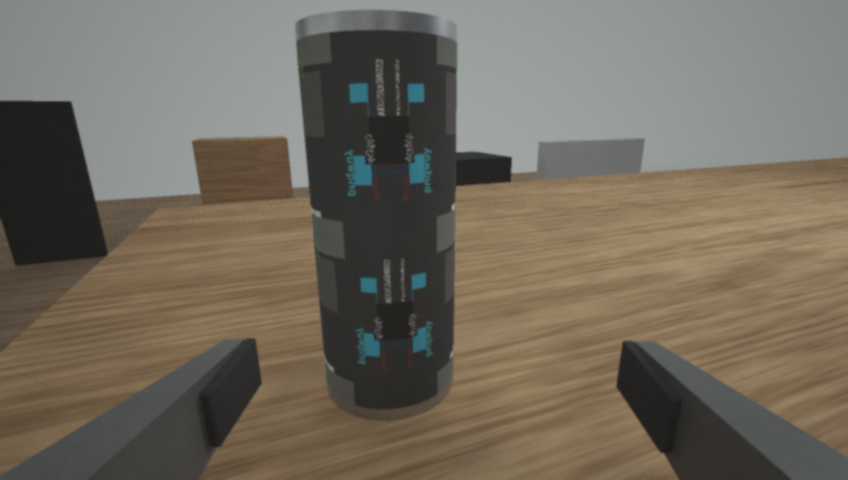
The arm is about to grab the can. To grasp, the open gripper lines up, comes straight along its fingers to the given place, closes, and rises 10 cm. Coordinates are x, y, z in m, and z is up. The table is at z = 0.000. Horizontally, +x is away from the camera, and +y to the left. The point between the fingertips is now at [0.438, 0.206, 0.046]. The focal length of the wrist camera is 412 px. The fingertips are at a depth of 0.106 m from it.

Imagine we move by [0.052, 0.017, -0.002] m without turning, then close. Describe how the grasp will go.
It's held firmly, and lifts cleanly.
